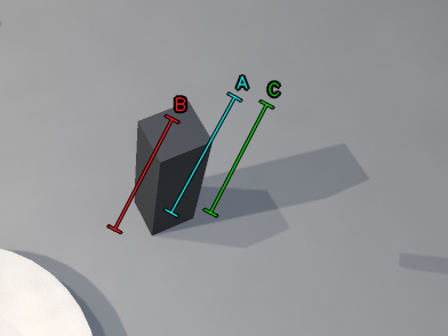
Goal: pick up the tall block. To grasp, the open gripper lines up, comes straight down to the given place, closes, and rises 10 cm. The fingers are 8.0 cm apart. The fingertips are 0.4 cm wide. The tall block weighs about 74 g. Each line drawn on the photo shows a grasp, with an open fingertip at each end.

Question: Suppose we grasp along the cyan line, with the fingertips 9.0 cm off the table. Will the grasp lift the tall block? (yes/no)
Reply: no
